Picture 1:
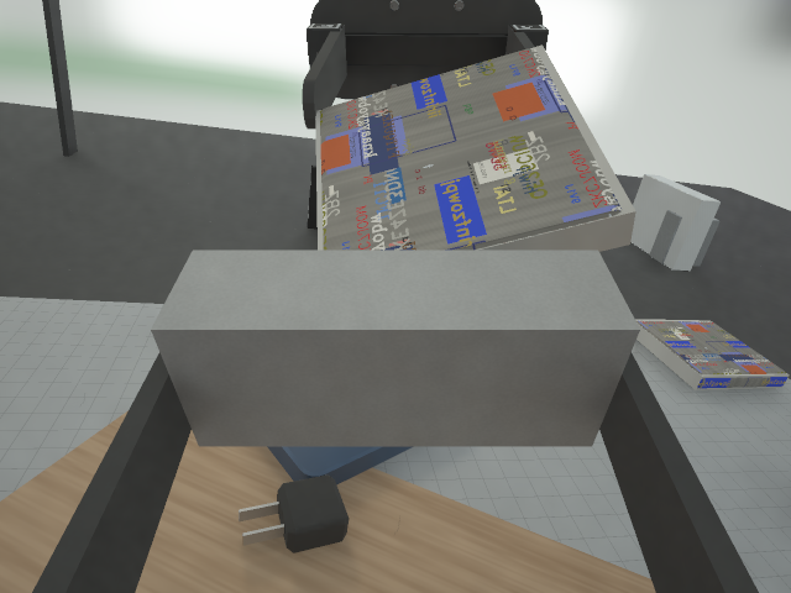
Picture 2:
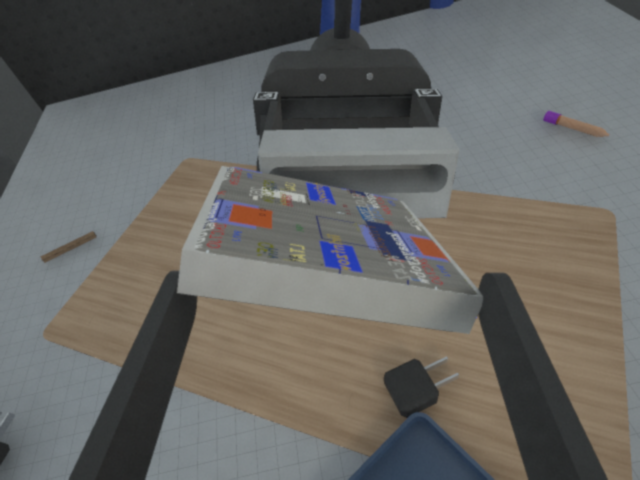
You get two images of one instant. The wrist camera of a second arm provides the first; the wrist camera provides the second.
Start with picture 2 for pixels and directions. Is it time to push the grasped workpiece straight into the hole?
Not yet. Tilt the grasped workpiece's rear end 7° left and 12° away from the camera, pivoting on its leading end. Roll it 15° counterclockwise, as seen from its rear end. Shift the grasped workpiece 21.4 mm right. Then guide it straight in.

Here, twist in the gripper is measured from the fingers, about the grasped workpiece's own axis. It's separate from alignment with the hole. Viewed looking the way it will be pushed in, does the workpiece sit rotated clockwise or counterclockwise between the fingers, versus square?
clockwise

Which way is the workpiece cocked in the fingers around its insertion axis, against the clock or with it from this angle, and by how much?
With the clock, 14°

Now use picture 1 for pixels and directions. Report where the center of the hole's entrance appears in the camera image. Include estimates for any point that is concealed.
(395, 294)

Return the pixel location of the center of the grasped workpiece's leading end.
(471, 267)

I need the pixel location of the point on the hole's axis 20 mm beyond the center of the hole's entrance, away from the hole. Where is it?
(395, 250)

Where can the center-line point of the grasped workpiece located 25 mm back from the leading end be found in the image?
(456, 206)

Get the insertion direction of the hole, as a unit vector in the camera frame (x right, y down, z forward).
[0.00, 0.64, -0.77]

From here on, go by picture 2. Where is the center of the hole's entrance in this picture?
(357, 179)

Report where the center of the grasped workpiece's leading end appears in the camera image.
(314, 197)

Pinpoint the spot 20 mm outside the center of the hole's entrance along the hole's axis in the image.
(360, 201)

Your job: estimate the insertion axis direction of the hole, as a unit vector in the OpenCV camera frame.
[0.00, -0.60, 0.80]

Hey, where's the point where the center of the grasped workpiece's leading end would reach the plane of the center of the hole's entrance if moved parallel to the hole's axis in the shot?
(314, 183)

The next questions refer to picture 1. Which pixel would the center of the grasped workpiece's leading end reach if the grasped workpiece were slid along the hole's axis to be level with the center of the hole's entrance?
(477, 299)

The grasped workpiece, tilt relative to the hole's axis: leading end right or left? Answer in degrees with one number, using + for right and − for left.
4

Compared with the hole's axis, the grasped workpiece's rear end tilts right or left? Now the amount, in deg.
4° left
